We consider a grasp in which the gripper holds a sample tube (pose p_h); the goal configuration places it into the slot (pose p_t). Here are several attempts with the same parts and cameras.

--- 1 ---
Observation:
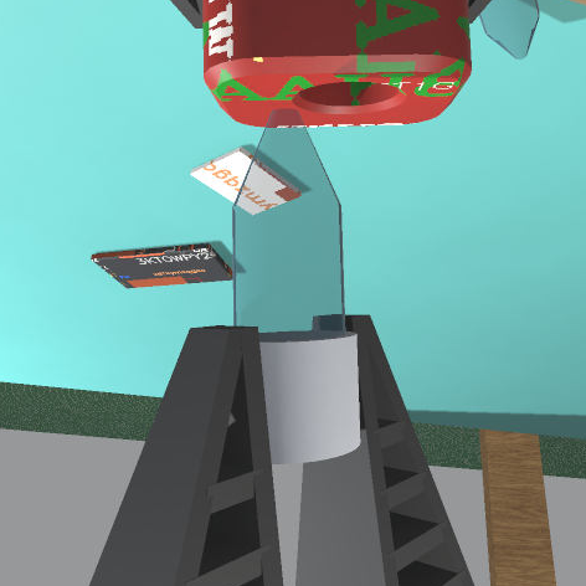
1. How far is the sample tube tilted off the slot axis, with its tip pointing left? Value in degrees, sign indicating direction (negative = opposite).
0.1
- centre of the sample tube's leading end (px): (285, 112)
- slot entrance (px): (349, 99)
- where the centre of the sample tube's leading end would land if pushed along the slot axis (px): (284, 77)
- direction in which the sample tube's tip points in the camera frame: [-0.03, -0.99, 0.12]

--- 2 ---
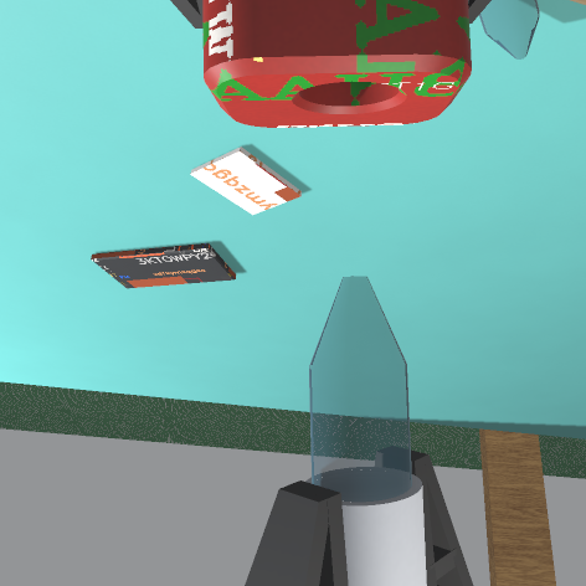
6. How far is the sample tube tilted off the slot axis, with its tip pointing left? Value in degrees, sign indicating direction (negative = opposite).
0.0
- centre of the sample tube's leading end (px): (355, 276)
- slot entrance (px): (349, 99)
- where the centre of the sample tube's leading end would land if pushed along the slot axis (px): (349, 99)
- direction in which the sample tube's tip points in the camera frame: [-0.03, -0.99, 0.11]

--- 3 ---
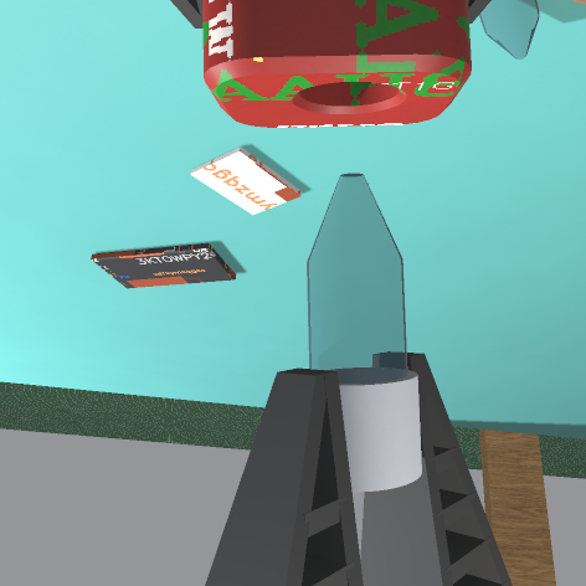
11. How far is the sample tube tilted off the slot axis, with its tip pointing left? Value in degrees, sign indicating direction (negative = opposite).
0.0
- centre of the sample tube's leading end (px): (351, 175)
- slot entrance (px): (349, 99)
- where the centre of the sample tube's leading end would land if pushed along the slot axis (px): (349, 99)
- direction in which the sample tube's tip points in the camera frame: [-0.03, -0.99, 0.11]

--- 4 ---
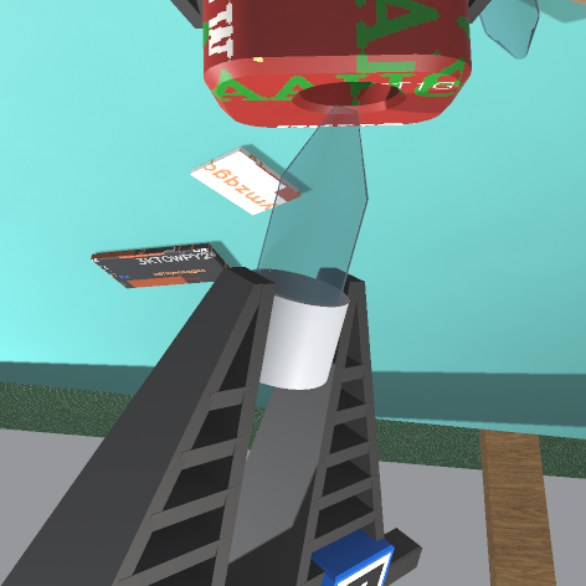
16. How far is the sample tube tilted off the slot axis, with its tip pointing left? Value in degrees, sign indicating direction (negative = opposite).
-17.2
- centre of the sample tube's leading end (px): (346, 107)
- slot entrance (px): (349, 99)
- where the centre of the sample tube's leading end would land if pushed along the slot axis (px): (346, 102)
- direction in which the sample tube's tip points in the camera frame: [0.26, -0.96, -0.12]

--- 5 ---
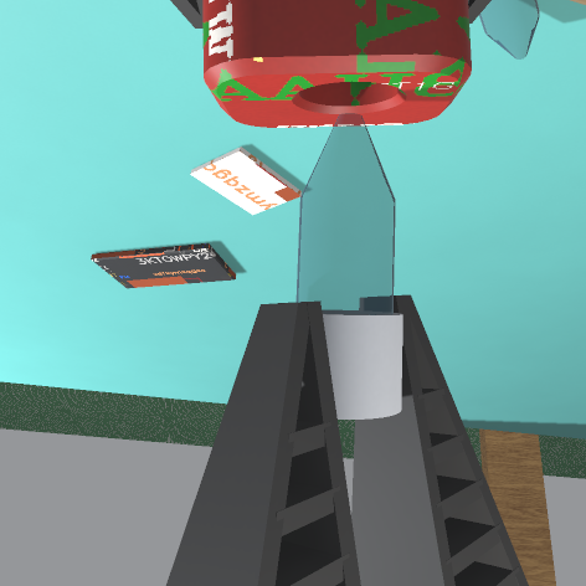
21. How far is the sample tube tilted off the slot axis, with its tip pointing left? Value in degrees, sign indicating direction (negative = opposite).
-3.6
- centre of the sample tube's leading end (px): (350, 116)
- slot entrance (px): (349, 99)
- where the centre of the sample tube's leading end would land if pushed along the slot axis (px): (350, 99)
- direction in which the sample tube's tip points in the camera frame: [0.03, -0.99, 0.12]

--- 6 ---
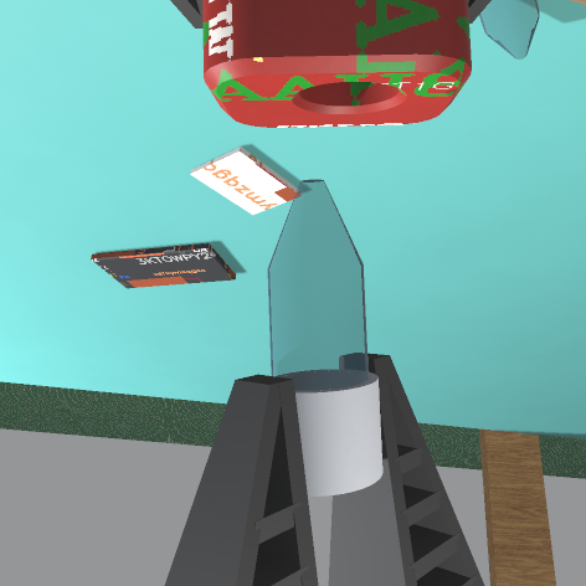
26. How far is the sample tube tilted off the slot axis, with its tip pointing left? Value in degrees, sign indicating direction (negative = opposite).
0.8
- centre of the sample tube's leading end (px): (312, 180)
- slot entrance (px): (349, 99)
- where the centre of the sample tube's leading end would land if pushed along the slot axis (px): (310, 100)
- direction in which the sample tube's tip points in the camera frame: [-0.05, -1.00, 0.08]
